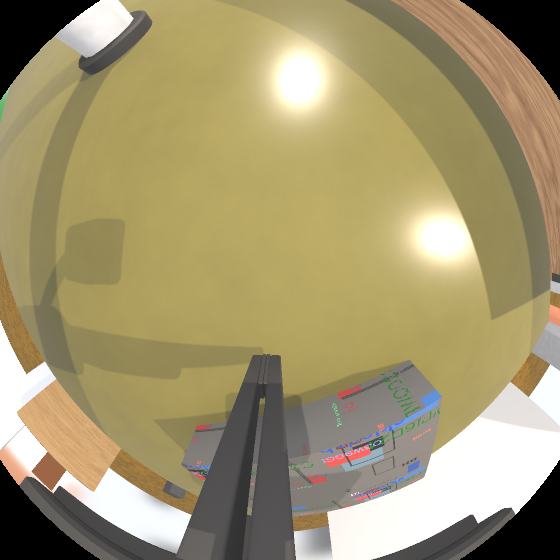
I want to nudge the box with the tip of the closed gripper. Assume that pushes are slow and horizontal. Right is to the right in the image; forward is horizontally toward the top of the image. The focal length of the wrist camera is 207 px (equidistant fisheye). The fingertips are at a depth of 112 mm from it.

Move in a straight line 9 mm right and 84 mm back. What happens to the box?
It slides, and turns counterclockwise by about 10° (seen from above).

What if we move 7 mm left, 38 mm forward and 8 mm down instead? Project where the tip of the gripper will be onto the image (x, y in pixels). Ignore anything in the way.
[254, 293]

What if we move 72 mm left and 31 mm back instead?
[168, 386]

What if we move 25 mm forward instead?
[266, 322]
